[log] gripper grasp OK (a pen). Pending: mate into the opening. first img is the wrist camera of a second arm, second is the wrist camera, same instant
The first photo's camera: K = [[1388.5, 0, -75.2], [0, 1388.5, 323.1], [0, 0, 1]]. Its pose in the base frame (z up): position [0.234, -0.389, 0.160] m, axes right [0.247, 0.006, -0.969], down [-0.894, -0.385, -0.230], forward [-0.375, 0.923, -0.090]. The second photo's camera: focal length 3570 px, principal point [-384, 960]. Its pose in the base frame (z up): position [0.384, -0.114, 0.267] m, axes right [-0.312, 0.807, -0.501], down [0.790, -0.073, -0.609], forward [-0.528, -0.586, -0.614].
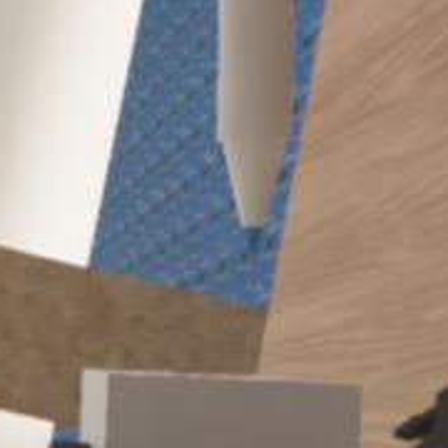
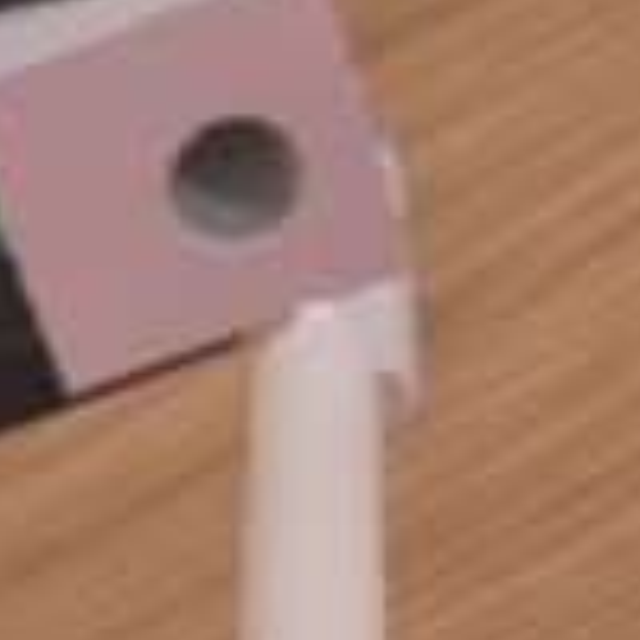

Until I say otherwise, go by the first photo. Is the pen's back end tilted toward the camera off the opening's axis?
yes

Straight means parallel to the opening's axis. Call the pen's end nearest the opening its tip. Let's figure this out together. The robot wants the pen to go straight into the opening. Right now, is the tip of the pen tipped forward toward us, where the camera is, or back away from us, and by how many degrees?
Back away from us, 6 degrees.
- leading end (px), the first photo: [252, 254]

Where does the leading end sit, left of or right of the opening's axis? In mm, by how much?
3.6 mm right

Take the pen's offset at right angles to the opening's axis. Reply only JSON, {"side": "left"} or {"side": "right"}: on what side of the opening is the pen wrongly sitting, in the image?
{"side": "right"}
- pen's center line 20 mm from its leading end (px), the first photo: [255, 93]
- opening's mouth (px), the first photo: [217, 375]
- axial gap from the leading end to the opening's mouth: 15.3 mm
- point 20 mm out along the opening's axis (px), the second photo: [261, 289]
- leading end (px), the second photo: [316, 297]
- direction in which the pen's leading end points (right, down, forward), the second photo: [0.17, -0.56, 0.81]

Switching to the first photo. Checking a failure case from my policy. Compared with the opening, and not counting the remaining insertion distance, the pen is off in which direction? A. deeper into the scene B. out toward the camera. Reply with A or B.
A

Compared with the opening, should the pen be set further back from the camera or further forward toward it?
Further forward
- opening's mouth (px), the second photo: [236, 184]
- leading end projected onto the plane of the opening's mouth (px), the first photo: [247, 376]
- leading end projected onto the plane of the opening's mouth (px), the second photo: [295, 216]
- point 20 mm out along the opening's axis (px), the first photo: [224, 213]

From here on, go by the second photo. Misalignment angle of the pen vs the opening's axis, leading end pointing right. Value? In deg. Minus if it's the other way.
6

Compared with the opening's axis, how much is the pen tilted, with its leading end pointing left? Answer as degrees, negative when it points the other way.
-6
